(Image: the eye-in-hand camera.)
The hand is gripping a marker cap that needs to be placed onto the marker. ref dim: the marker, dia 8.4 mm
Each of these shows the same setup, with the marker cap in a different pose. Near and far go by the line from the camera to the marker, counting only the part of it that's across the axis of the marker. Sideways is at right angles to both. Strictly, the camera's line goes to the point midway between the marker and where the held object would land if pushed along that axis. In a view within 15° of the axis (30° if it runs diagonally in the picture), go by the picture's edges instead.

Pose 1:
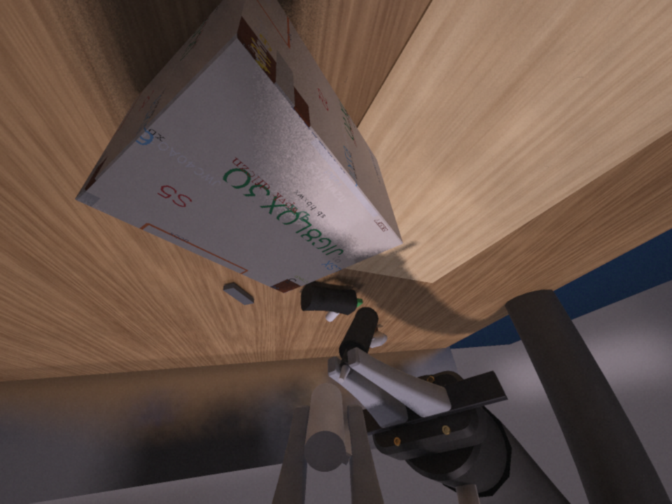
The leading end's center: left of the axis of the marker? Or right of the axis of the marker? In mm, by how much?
Left, 3 mm
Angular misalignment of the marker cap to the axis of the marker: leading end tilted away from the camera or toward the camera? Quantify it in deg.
Away, 17.5 degrees
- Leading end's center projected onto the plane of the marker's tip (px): (335, 377)
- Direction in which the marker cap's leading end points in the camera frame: [-0.02, -0.01, 1.00]

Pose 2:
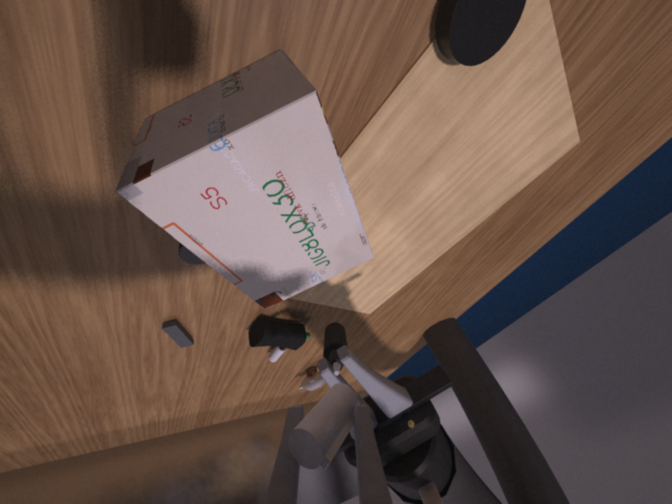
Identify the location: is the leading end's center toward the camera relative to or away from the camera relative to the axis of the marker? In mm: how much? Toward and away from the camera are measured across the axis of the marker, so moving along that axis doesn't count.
Toward, 2 mm
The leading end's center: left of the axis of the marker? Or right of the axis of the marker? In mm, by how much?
Right, 3 mm
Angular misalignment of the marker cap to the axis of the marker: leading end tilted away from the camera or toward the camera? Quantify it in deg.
Toward, 1.2 degrees
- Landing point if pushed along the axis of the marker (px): (341, 368)
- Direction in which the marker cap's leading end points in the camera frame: [0.45, -0.06, 0.89]

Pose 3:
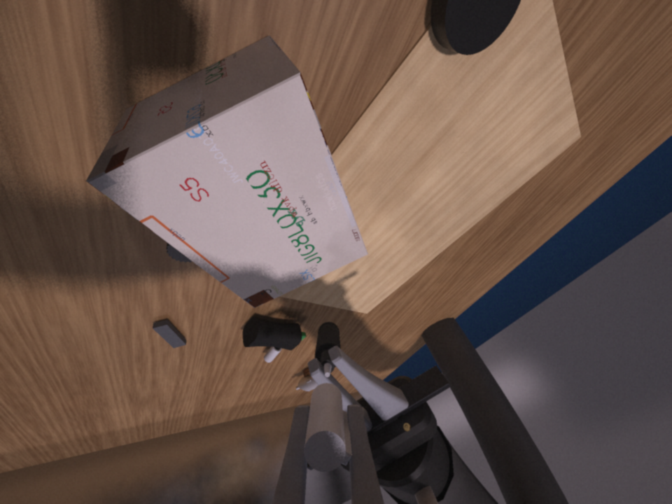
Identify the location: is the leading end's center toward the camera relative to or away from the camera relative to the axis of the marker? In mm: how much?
0 mm
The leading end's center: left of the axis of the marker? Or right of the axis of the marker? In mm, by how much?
0 mm
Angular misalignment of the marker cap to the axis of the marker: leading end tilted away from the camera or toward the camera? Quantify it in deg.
0.0 degrees
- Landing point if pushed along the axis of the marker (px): (327, 374)
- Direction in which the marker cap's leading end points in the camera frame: [-0.02, -0.01, 1.00]

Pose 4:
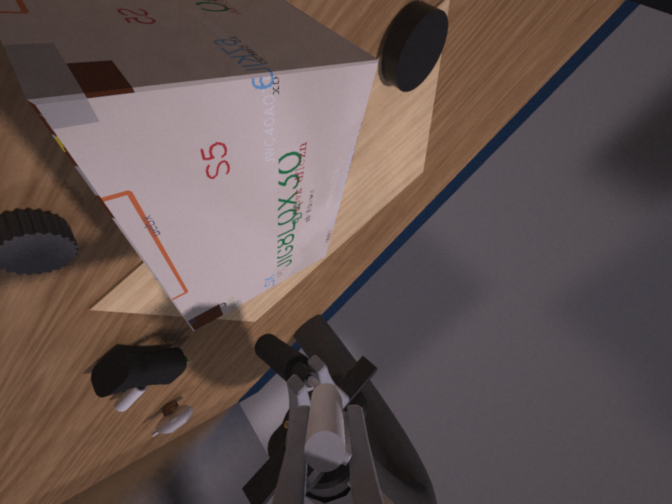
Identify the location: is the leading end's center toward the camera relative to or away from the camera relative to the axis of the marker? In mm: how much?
Toward, 3 mm
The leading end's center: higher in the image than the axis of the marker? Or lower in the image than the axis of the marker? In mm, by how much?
Lower, 2 mm
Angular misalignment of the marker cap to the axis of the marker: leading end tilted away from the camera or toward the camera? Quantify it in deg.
Away, 26.1 degrees
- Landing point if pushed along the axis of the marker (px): (315, 388)
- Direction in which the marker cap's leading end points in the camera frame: [-0.02, -0.01, 1.00]

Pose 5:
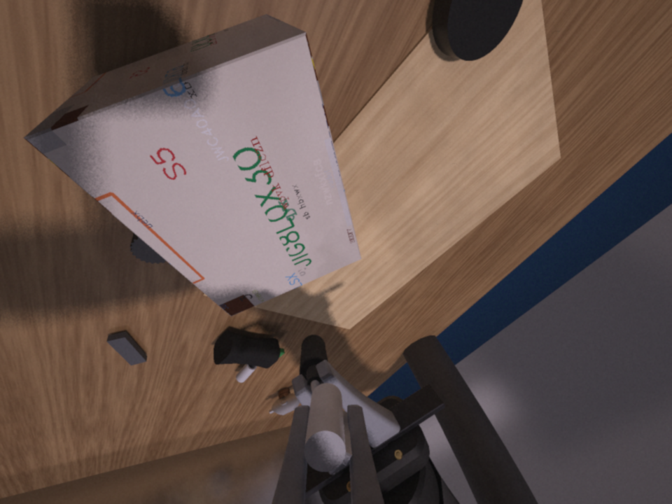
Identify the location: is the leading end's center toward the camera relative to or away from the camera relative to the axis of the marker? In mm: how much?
Away, 1 mm
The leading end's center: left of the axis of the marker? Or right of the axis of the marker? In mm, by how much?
Right, 5 mm
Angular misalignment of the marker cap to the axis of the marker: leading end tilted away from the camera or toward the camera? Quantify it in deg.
Toward, 3.3 degrees
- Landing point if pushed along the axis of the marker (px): (326, 395)
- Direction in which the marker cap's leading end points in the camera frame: [-0.02, -0.01, 1.00]
